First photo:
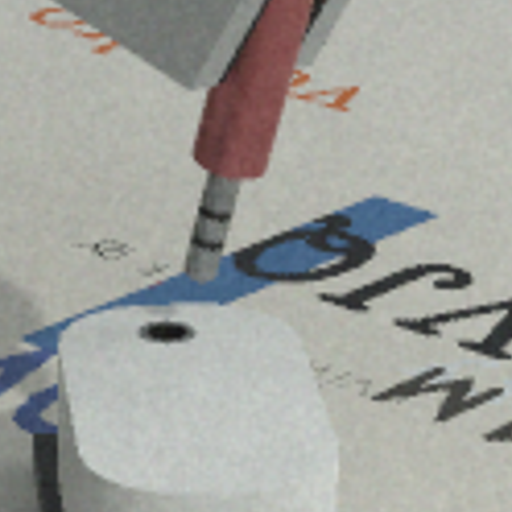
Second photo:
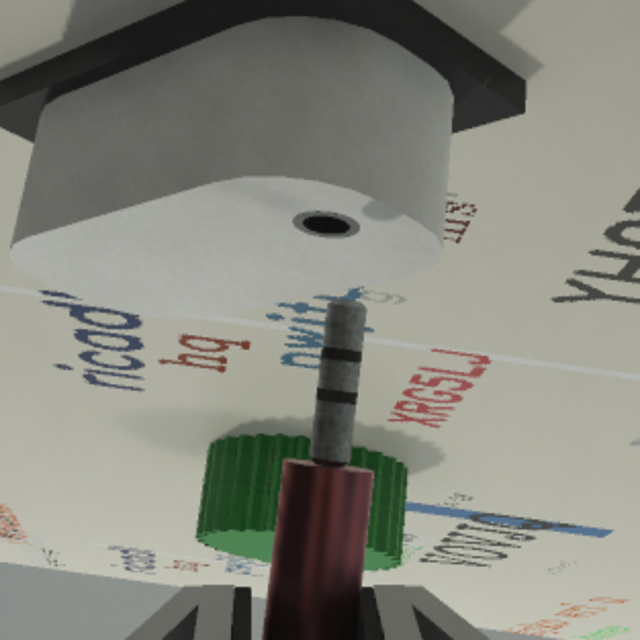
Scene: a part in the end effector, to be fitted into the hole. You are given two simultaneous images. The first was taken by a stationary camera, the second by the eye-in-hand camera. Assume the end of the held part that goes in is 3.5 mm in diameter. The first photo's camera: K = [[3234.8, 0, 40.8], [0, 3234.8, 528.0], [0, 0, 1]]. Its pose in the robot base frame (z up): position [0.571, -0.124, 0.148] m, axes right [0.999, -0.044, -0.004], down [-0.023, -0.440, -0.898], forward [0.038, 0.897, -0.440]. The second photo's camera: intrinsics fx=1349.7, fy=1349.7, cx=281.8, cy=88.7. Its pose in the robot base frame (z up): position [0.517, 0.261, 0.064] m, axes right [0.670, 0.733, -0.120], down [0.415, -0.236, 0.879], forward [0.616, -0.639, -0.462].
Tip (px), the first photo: (198, 275)
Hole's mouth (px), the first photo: (166, 332)
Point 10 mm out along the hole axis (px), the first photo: (168, 242)
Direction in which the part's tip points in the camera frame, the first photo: [-0.19, 0.79, 0.59]
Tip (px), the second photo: (347, 300)
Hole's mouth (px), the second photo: (326, 224)
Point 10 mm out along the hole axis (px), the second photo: (314, 333)
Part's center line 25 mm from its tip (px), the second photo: (313, 601)
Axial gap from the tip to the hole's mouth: 6.0 mm
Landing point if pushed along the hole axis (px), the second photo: (354, 236)
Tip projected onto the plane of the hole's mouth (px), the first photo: (197, 329)
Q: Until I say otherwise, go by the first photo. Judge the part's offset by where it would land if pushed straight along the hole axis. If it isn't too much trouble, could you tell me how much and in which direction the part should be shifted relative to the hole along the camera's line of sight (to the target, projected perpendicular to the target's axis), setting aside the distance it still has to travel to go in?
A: 0.8 mm toward the camera
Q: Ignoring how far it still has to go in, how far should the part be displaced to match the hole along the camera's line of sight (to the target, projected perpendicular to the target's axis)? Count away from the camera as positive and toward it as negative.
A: -0.8 mm
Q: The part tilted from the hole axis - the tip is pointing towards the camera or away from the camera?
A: Away
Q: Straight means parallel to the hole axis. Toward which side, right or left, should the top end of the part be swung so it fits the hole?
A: left
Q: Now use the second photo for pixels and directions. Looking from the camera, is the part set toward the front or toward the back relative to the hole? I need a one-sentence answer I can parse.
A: It is set toward the back.
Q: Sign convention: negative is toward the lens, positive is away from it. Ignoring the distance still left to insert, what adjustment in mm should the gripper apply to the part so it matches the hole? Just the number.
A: -2.0
